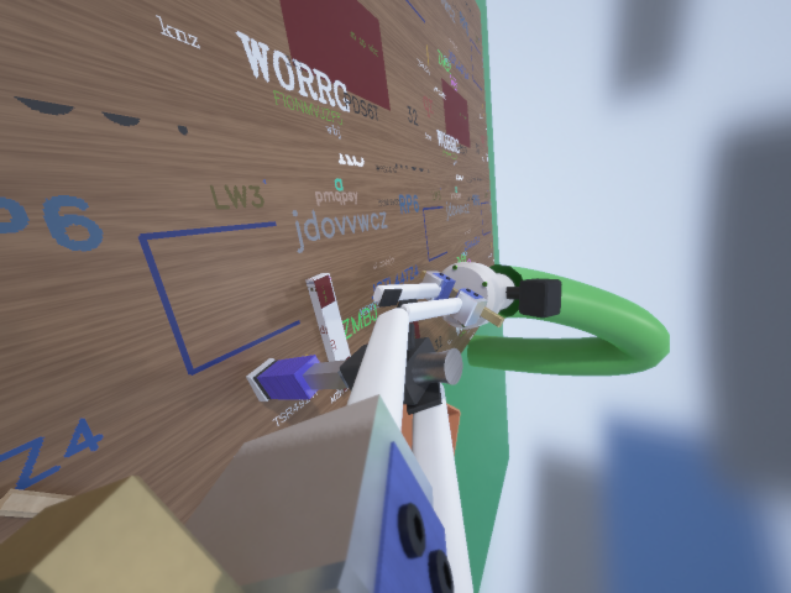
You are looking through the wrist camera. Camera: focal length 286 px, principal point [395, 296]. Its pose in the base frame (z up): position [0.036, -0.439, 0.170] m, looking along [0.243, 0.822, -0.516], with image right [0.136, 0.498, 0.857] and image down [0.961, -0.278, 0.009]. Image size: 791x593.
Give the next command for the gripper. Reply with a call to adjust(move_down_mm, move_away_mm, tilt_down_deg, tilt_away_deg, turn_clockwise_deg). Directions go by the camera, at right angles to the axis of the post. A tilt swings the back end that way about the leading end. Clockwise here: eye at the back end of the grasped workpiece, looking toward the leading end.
adjust(-0.1, 0.0, 0, 0, -4)

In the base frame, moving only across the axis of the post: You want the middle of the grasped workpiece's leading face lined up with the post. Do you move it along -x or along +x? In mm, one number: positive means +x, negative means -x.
0

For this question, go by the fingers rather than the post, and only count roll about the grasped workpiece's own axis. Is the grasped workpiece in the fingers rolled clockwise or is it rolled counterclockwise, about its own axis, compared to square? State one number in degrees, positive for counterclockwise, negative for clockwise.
-3

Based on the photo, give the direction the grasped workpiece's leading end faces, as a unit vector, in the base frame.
[0.24, 0.05, -0.97]

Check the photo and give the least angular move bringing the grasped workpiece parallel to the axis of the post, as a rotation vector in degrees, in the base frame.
[0, 0, 0]

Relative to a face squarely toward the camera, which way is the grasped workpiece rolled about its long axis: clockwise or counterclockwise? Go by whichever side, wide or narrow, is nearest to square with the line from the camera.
counterclockwise

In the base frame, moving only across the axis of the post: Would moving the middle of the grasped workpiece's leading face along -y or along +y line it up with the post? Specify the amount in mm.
0 mm

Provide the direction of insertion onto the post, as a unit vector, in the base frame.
[0.24, 0.05, -0.97]

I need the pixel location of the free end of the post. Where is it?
[348, 373]

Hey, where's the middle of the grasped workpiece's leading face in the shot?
[361, 372]

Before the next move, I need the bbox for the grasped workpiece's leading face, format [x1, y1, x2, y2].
[338, 343, 381, 404]

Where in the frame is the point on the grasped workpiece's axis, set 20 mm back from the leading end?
[393, 370]

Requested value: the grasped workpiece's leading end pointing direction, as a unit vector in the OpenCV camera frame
[-0.77, 0.21, 0.60]

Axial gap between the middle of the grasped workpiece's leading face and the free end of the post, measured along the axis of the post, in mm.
9 mm

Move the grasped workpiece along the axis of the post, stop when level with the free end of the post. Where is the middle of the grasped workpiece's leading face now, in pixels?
[348, 373]

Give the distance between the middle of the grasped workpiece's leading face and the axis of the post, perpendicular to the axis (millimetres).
0 mm
